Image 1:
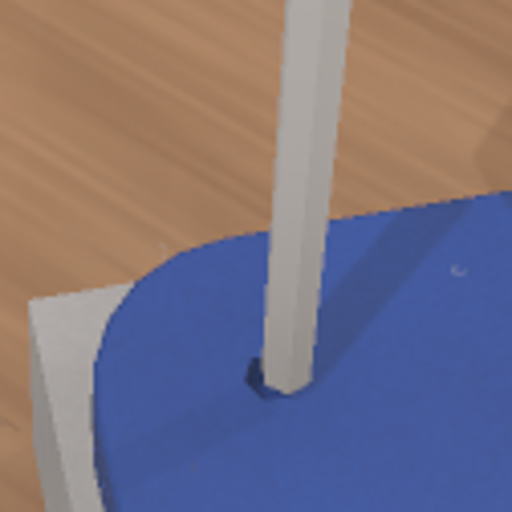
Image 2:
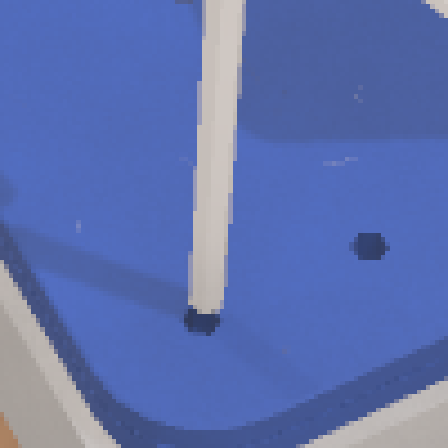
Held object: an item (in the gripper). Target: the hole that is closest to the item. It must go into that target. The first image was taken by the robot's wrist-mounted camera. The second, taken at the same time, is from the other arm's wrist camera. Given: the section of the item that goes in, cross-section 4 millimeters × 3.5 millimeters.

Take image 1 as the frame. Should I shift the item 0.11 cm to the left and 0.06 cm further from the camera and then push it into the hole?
No. Swing the item's upper end 3 degrees to the right, pivoting on its tip. Roll it 19 degrees clockwise, as seen from its upper end. Then make that move, and push it straight in.
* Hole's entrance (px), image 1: (270, 377)
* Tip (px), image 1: (285, 372)
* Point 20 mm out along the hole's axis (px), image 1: (296, 236)
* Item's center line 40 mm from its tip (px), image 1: (313, 49)
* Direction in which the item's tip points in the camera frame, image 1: [0.05, 0.65, 0.76]
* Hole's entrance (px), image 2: (201, 320)
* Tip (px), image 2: (206, 300)
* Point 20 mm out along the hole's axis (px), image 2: (202, 209)
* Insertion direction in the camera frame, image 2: [-0.03, 0.66, 0.75]
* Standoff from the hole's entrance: 0.22 cm
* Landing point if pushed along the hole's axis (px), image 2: (206, 312)
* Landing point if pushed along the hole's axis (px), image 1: (283, 386)
